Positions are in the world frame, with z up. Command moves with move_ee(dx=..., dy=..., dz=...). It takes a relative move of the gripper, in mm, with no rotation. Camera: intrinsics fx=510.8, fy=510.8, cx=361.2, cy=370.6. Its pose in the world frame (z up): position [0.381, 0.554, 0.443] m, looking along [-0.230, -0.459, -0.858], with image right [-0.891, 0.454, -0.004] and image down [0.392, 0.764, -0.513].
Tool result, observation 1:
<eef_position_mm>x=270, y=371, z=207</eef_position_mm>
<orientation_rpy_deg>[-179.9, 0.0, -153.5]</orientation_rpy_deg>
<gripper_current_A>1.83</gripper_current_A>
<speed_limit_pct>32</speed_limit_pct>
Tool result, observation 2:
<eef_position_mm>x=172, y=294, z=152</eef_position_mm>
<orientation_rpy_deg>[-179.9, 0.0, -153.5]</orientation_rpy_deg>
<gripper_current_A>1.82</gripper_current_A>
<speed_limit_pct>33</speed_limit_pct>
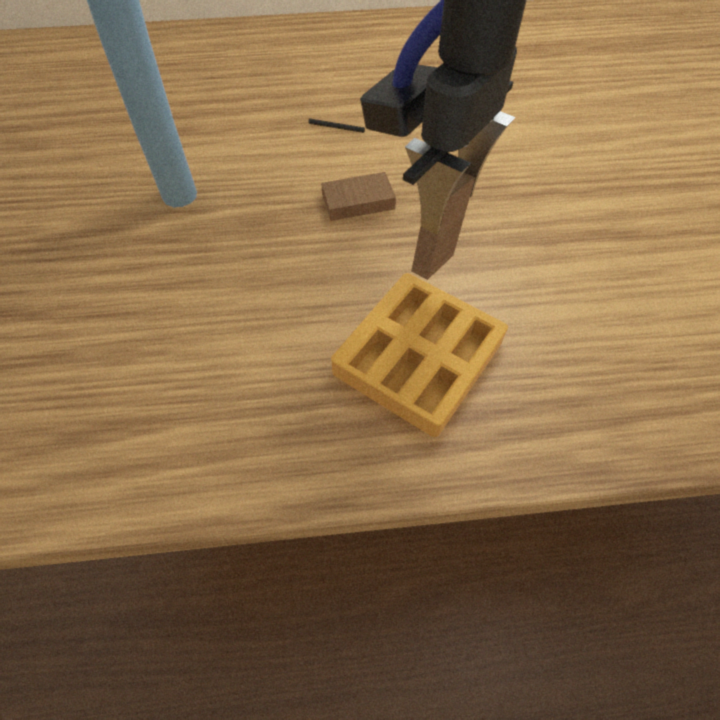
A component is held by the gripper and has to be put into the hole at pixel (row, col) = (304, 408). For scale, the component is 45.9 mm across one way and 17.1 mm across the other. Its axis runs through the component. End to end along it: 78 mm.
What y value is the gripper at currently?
294 mm

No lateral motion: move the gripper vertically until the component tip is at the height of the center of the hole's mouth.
move_ee(dx=0, dy=0, dz=-46)
